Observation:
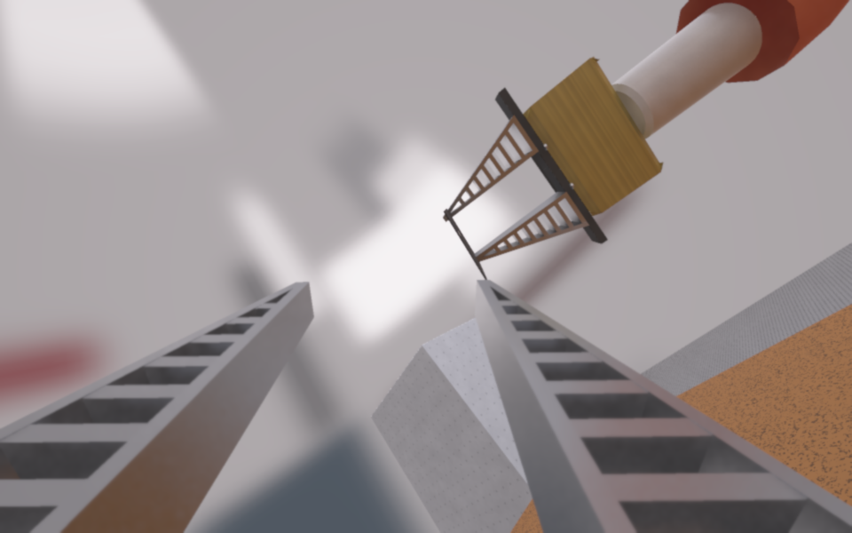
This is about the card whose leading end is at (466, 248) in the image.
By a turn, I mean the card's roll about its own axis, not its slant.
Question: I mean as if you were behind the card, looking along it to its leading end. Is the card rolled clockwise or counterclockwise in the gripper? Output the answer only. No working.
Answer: counterclockwise
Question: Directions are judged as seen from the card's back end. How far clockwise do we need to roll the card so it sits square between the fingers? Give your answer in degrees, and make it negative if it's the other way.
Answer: 5
